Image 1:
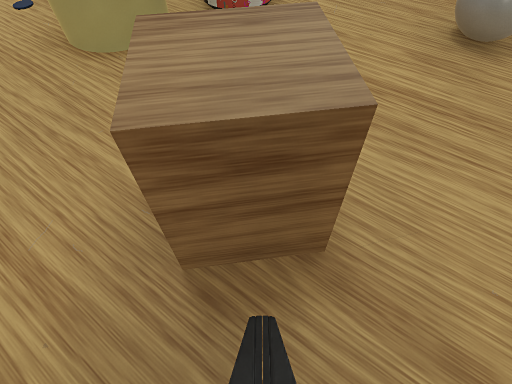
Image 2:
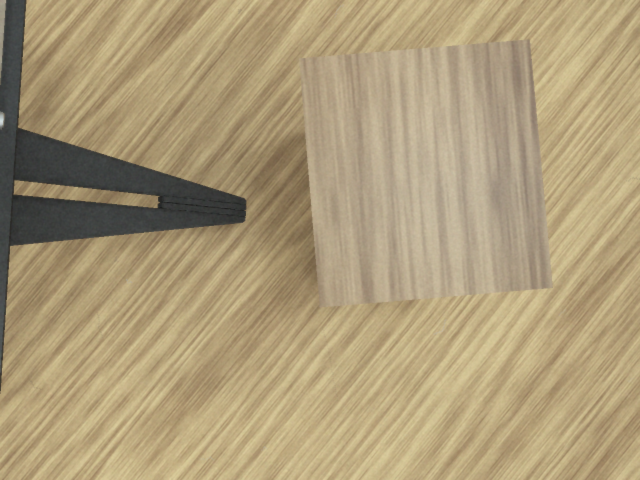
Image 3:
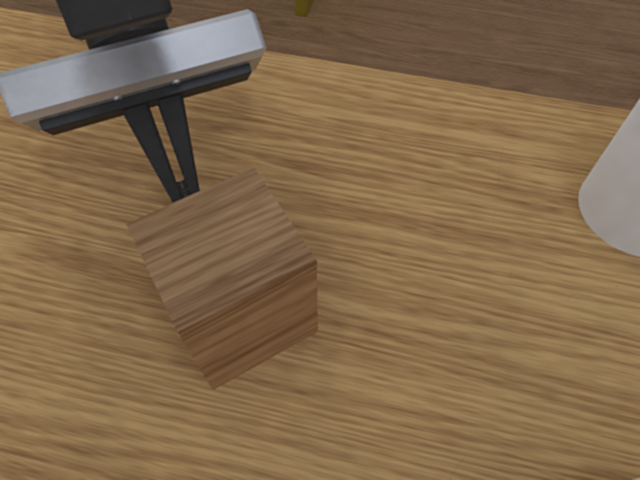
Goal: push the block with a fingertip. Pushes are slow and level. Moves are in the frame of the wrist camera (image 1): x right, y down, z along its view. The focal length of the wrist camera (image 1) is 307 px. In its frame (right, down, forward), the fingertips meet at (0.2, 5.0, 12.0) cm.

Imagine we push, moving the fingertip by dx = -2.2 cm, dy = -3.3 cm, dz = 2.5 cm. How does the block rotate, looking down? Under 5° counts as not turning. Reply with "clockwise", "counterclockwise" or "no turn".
clockwise

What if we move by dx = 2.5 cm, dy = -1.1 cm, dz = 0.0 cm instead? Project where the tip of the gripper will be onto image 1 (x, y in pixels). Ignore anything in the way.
(326, 292)

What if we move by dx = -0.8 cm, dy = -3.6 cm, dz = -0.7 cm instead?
(241, 231)
